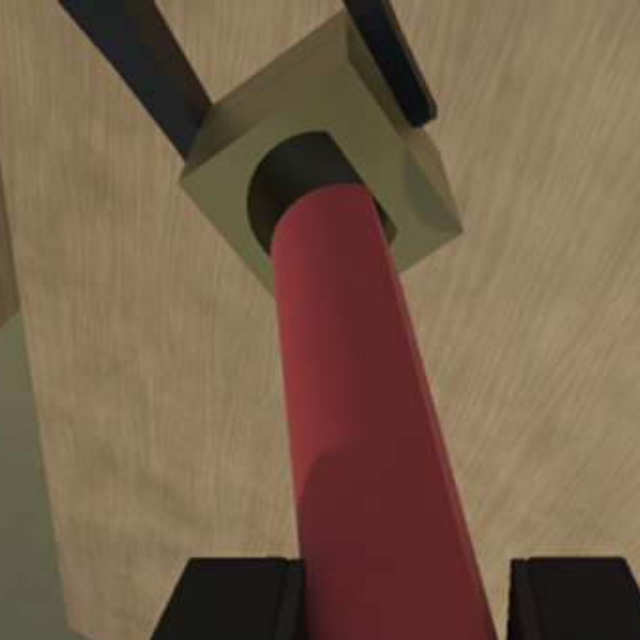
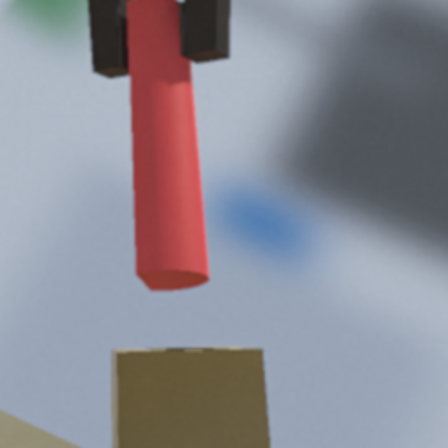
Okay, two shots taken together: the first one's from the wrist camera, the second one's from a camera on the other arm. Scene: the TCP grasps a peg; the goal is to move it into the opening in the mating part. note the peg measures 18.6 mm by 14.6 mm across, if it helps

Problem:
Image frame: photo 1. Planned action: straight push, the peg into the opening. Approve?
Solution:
No. Swing the peg's tail end 5° left and 8° towards the camera, pivoting on its tip. Twist it 17° counterclockwise, as seen from its tail end. Shift the peg 2.7 mm left. Then push it straight in.
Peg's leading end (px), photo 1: (345, 251)
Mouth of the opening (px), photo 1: (324, 208)
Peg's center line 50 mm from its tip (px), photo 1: (404, 539)
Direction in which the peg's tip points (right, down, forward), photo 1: [-0.17, -0.65, 0.74]
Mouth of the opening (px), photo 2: (179, 348)
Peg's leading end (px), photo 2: (167, 281)
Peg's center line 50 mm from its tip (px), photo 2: (156, 86)
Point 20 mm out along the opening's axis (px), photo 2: (175, 252)
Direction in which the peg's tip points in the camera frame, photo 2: [0.03, 0.89, -0.46]
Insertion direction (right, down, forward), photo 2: [0.02, 0.95, -0.31]
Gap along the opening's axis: 14.1 mm
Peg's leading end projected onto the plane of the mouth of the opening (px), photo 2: (169, 348)
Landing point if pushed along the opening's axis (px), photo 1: (344, 212)
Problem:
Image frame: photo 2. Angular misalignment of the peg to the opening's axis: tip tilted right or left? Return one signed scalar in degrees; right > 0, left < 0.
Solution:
1
